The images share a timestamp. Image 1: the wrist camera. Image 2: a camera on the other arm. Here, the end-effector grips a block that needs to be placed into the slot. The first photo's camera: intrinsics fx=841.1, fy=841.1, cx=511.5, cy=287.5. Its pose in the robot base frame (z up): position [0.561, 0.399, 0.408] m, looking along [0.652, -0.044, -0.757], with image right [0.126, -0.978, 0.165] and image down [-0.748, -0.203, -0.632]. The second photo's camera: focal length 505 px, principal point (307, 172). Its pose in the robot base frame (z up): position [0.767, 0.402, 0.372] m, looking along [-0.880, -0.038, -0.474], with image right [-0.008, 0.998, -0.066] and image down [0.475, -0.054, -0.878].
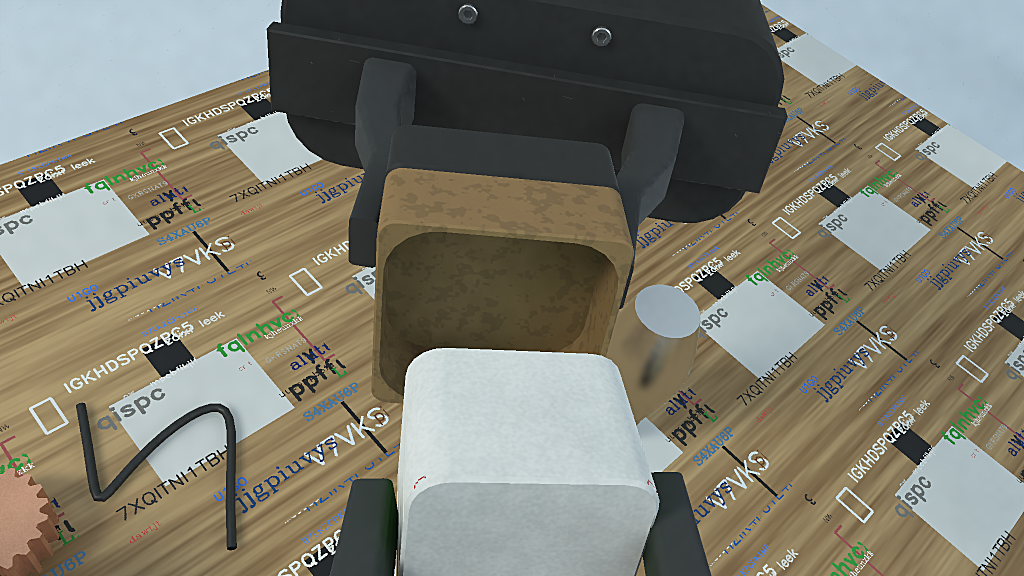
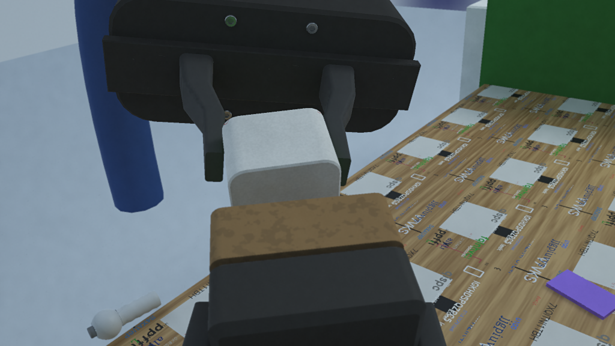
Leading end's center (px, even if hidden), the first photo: (505, 429)
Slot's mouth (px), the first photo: (494, 328)
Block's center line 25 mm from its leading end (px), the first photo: (521, 555)
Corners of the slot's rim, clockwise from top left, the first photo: (385, 226), (628, 247), (584, 411), (377, 398)
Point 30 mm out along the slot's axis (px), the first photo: (498, 456)
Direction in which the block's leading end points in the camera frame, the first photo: [-0.10, -0.57, 0.82]
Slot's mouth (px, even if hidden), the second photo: (300, 258)
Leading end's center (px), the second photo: (286, 206)
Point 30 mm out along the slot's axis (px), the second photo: (289, 188)
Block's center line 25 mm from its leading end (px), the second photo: (275, 153)
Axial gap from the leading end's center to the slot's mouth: 23.1 mm
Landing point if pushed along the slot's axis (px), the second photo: (295, 262)
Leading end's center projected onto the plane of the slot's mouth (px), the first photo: (501, 334)
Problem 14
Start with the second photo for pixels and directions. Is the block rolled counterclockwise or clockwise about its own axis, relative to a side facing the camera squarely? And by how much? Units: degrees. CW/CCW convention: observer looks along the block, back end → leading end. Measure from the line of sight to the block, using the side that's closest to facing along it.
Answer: Counterclockwise, 6°
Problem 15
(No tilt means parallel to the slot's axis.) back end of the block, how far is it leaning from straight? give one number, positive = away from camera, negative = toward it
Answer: -5°
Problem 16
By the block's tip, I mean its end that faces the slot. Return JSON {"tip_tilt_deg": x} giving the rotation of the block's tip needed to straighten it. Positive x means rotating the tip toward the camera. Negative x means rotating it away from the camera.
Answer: {"tip_tilt_deg": 5}
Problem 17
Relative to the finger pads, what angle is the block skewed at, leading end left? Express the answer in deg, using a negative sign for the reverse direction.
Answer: -5
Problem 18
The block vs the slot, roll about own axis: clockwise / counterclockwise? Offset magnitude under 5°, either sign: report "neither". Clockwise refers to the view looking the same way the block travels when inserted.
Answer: neither
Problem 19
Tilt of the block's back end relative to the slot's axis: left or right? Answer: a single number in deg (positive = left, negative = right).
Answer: 3
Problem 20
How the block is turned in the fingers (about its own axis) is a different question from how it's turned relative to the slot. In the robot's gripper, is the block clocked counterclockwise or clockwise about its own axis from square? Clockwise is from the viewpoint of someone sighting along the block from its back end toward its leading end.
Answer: Clockwise
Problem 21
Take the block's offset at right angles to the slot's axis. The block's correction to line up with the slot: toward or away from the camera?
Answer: Toward
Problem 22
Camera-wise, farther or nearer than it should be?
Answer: Farther
